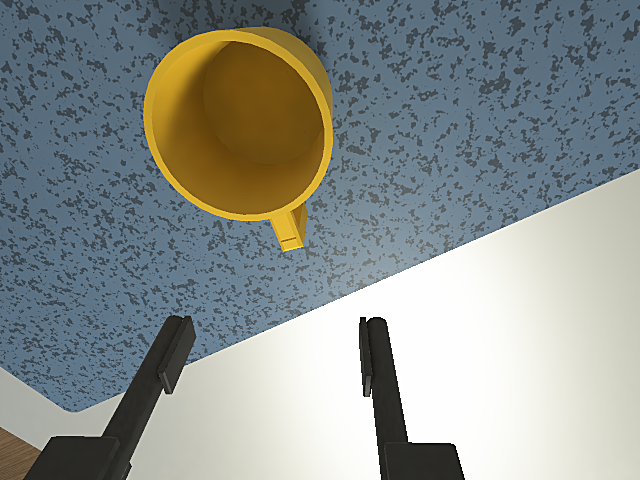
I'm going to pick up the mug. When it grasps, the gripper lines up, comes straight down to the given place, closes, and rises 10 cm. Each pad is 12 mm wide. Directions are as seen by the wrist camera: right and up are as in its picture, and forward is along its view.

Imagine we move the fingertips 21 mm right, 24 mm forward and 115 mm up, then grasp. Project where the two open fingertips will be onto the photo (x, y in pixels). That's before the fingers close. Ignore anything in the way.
(258, 65) and (399, 63)

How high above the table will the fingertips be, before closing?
47 mm

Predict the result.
It's held firmly, and lifts cleanly.

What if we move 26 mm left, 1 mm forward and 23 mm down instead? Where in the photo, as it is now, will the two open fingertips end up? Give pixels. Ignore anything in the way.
(130, 383) and (293, 385)

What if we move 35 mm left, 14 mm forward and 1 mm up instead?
(123, 315) and (272, 316)

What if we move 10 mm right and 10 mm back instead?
(211, 332) and (388, 333)

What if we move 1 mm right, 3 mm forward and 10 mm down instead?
(200, 348) and (361, 349)

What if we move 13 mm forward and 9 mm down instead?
(204, 339) and (355, 340)

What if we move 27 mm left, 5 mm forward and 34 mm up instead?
(130, 241) and (289, 241)

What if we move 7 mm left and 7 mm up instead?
(177, 308) and (341, 309)

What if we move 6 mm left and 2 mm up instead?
(178, 321) and (342, 323)
